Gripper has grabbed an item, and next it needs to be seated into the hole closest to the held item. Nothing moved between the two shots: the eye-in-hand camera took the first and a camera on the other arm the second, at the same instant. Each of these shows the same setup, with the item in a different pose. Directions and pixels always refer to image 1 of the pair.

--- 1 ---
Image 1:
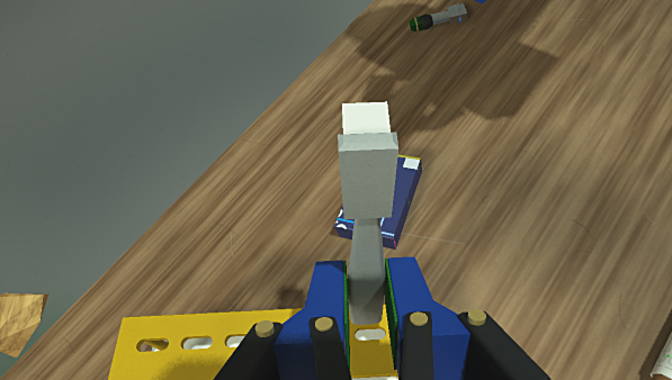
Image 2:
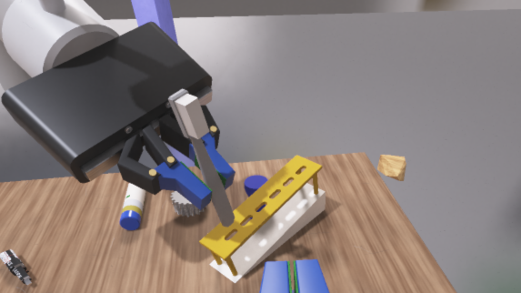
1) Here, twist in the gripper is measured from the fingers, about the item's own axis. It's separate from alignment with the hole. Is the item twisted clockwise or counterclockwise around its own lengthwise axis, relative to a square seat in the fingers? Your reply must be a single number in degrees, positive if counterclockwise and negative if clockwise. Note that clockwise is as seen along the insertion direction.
0
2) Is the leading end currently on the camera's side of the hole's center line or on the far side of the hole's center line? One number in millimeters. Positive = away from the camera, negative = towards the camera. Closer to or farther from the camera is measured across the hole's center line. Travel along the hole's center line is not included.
+1.4
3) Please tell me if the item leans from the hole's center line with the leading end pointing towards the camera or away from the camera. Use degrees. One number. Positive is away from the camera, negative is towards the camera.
0
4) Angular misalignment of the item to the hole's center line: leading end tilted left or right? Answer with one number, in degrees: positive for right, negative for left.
0
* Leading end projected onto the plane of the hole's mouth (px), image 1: (366, 330)

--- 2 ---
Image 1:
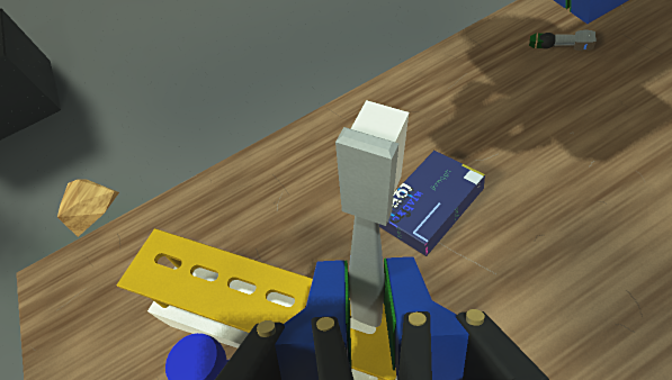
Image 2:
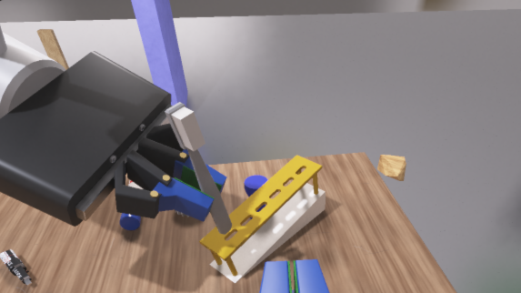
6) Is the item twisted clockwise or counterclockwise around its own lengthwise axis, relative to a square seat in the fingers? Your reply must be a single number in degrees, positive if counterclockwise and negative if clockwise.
-25
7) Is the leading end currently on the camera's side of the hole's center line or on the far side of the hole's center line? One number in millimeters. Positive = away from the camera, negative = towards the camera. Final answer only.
-0.6
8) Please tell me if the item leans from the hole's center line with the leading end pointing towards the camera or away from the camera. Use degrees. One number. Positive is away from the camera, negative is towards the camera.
0
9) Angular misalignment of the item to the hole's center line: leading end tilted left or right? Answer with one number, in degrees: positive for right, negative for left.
0
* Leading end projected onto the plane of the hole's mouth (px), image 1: (366, 325)

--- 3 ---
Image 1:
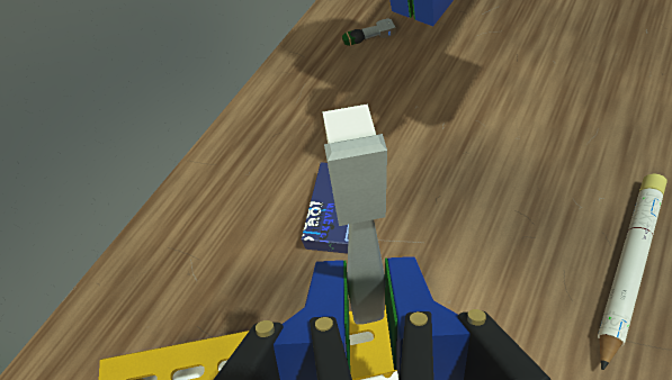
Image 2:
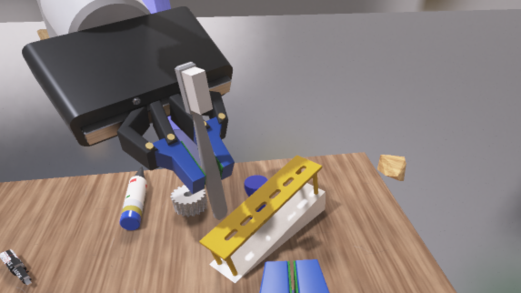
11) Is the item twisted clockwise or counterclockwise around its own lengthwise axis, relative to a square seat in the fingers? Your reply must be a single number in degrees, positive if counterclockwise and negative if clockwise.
+8
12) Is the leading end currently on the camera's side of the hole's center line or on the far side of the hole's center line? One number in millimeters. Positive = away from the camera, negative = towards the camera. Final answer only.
+0.9
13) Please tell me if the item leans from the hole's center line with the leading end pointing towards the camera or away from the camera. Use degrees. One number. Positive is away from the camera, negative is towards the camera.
+5
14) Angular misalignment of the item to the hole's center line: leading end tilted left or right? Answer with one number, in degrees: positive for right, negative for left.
+7
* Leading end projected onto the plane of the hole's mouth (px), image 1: (363, 336)
